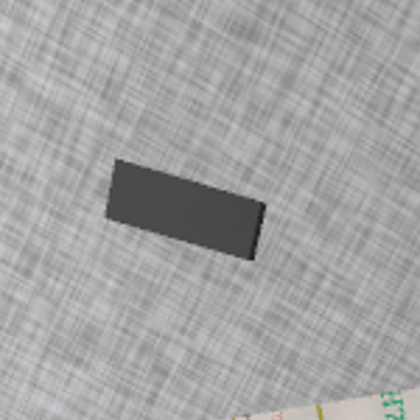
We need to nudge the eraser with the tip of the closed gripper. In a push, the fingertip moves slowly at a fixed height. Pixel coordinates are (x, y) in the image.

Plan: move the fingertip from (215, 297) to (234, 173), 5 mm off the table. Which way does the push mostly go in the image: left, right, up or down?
up

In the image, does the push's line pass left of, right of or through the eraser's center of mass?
Right of it

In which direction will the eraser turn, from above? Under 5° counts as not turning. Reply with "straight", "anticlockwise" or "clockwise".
anticlockwise
